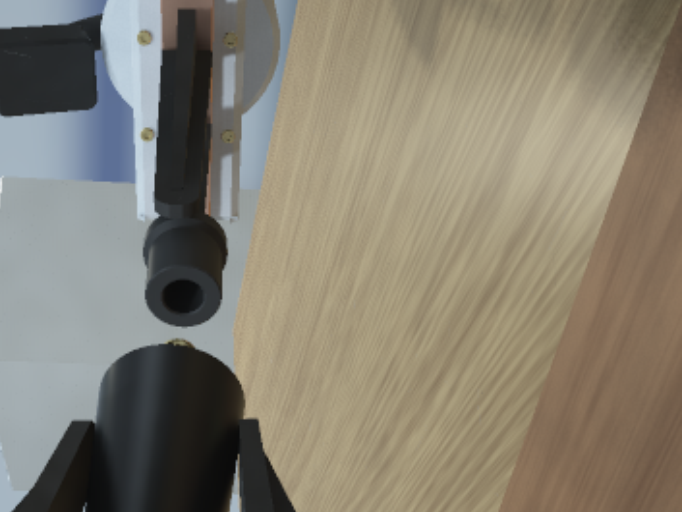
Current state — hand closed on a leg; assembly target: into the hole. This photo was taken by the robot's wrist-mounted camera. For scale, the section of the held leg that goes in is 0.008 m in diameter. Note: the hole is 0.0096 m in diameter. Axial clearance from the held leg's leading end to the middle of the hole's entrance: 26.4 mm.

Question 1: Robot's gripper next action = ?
Swing the leg's back end 3° right, pivoting on its leading end. Move the leg 5.1 mm away from the camera. Then slide it straight in.
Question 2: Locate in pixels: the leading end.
[178, 352]
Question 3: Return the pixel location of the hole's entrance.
[183, 297]
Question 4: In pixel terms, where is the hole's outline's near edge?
[184, 280]
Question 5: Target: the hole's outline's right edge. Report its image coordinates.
[203, 298]
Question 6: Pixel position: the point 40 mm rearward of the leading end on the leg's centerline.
[159, 496]
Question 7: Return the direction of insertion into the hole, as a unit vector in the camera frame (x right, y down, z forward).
[-0.01, -0.67, 0.74]
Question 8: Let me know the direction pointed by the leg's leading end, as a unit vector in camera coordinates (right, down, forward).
[0.05, -0.66, 0.75]
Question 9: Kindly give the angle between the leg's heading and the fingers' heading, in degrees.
24°
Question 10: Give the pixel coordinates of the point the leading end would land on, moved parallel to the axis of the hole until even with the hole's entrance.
[182, 279]
